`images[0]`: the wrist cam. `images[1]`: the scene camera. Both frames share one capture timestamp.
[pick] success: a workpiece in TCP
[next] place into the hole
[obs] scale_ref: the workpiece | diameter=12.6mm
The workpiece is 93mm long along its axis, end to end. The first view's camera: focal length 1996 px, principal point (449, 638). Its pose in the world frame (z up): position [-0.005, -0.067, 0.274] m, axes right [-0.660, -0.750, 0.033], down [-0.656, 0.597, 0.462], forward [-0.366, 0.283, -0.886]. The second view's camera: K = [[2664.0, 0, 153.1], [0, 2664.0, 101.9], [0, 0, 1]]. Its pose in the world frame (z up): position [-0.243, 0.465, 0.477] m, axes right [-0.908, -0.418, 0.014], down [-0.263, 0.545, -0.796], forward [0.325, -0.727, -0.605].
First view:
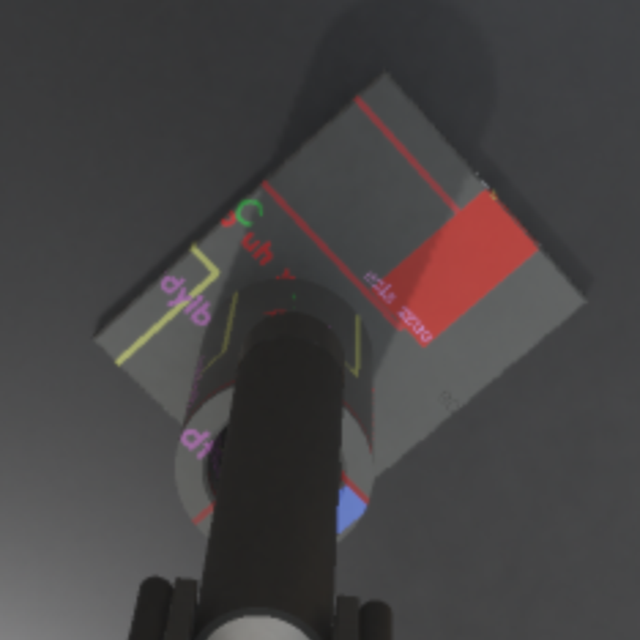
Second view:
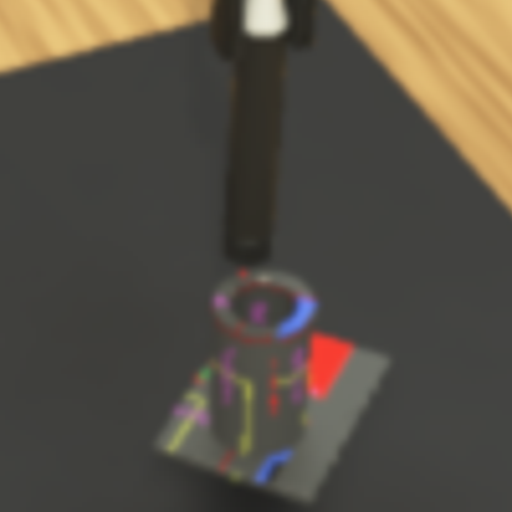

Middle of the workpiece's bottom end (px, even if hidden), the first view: (292, 358)
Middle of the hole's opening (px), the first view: (274, 473)
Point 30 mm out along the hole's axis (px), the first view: (262, 578)
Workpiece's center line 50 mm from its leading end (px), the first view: (272, 550)
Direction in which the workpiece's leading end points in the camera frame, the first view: [-0.03, -0.50, 0.87]
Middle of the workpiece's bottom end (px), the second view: (247, 252)
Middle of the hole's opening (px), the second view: (264, 302)
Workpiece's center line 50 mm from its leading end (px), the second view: (257, 96)
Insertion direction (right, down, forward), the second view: [-0.01, 0.80, 0.60]
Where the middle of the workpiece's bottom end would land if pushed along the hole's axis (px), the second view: (246, 260)
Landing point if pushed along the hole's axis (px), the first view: (293, 351)

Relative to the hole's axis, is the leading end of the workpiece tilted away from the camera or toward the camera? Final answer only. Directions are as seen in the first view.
Toward

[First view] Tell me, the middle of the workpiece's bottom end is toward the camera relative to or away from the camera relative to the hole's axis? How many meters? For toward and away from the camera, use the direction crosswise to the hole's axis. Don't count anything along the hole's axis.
Toward, 0.0161 m

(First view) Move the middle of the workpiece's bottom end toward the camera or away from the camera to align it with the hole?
Away

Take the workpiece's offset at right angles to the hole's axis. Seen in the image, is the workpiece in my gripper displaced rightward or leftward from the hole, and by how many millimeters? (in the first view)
Rightward, 0.7 mm
